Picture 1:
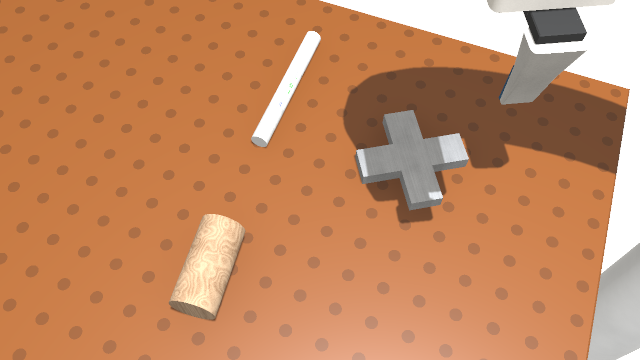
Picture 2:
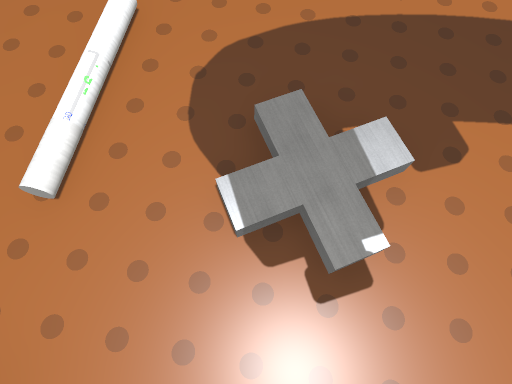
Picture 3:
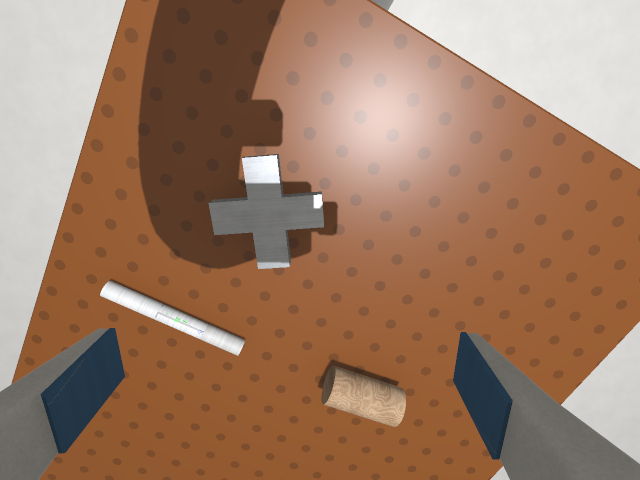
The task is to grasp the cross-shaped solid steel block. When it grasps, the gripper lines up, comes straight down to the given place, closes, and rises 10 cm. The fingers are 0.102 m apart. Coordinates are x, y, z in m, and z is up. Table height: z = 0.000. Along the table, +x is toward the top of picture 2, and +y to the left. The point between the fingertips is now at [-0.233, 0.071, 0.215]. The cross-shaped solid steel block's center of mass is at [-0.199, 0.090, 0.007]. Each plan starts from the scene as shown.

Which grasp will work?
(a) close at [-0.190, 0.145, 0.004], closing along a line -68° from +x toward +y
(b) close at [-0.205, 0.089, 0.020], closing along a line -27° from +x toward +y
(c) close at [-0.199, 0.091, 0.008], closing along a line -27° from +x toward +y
(c)

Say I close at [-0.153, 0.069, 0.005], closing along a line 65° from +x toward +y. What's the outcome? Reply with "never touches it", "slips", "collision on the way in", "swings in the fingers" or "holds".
slips

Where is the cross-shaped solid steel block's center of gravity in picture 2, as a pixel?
[314, 174]

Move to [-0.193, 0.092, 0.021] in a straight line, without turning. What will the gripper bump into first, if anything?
Nothing

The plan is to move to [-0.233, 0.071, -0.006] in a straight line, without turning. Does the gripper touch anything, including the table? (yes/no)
yes

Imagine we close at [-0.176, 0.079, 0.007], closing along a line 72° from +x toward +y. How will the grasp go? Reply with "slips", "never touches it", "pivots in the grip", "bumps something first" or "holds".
holds

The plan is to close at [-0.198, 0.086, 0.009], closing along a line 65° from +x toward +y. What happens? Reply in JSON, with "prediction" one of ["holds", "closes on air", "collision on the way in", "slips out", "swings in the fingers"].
{"prediction": "holds"}

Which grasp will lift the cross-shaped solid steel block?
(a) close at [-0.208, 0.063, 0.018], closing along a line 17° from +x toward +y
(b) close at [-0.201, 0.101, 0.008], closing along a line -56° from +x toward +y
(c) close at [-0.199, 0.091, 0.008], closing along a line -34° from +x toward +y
(c)

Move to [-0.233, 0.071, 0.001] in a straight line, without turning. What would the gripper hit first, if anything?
The cross-shaped solid steel block
